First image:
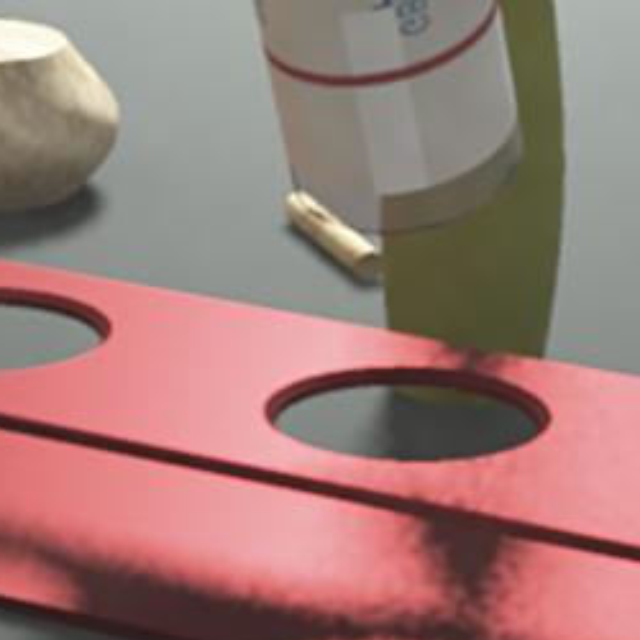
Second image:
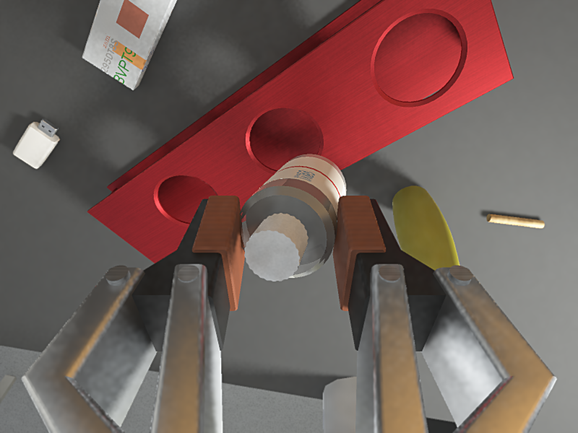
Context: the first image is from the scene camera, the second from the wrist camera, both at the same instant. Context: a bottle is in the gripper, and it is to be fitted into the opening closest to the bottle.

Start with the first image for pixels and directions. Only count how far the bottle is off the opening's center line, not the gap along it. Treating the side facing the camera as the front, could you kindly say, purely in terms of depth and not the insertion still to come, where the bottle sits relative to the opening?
Behind it
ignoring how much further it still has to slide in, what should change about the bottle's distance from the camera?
make it closer
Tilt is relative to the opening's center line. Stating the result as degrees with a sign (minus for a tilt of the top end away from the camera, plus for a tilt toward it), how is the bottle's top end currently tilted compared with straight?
+17°
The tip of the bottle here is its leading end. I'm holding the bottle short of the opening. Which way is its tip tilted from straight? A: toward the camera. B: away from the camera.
B
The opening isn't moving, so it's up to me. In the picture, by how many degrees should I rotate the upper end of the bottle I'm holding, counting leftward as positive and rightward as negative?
-11°
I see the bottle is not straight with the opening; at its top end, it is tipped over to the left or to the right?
It is tipped to the left.
